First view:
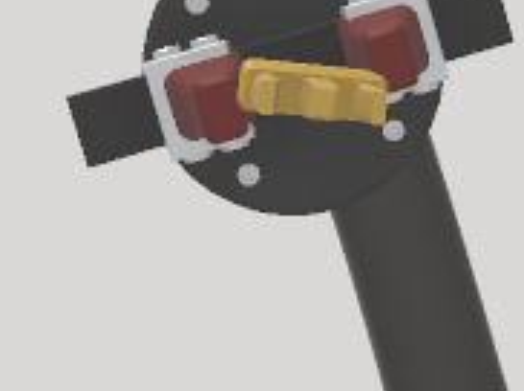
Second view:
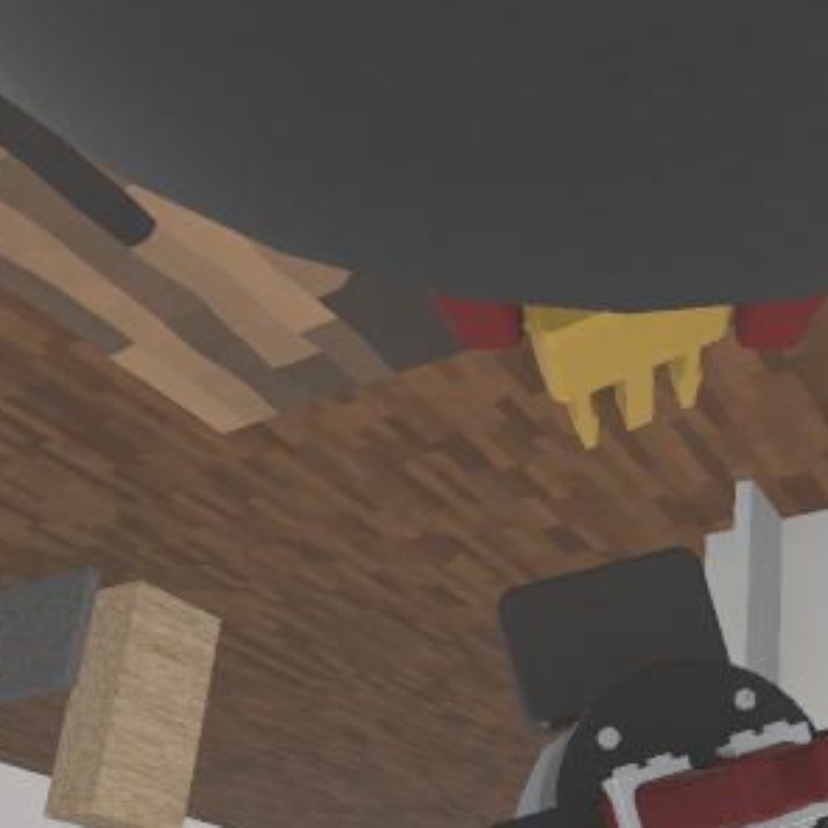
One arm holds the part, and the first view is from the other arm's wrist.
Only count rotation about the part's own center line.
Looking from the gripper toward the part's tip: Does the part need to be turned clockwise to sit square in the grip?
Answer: yes

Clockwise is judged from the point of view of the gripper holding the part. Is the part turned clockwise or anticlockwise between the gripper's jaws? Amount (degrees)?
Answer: anticlockwise, 22.3°

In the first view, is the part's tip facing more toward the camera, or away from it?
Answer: toward

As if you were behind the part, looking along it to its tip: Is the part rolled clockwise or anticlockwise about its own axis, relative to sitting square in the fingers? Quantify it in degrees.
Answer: anticlockwise, 22.3°

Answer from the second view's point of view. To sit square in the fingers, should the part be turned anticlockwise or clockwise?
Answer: clockwise
